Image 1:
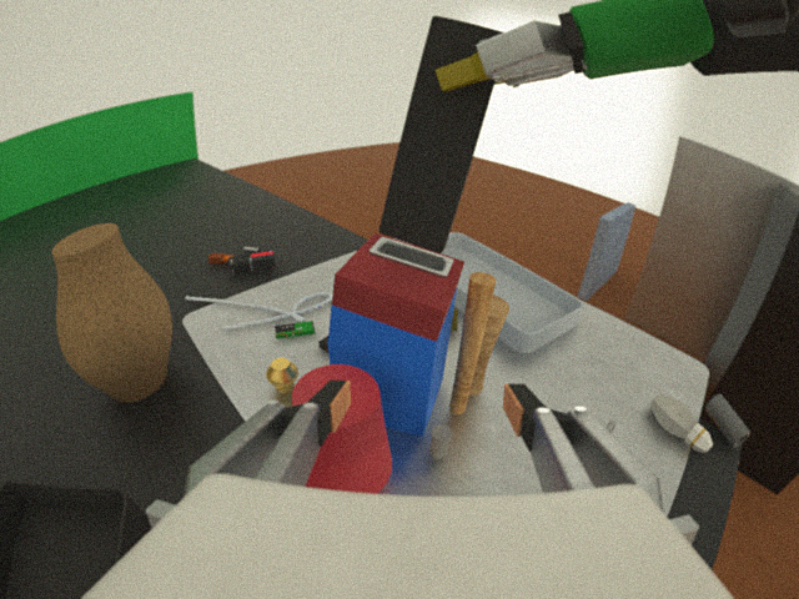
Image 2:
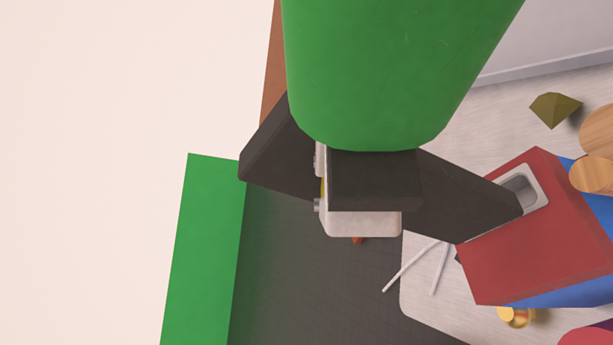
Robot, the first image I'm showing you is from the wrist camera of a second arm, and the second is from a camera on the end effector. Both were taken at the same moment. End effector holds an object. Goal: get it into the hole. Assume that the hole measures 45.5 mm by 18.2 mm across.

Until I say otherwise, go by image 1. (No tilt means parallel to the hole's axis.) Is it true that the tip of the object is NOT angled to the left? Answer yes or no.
no
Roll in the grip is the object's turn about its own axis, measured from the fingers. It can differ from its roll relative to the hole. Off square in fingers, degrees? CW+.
-9.2°
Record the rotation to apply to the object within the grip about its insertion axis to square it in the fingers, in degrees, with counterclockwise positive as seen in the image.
-9.2°
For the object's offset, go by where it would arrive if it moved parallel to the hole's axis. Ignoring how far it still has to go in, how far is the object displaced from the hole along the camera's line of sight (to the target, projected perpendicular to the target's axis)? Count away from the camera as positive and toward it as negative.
-12 mm
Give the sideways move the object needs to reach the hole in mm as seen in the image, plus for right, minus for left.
+3 mm
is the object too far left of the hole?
yes
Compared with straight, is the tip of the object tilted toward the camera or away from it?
The tip is tilted 3.3° toward the camera.
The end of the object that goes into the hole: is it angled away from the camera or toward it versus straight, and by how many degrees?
Toward the camera, 3.3°
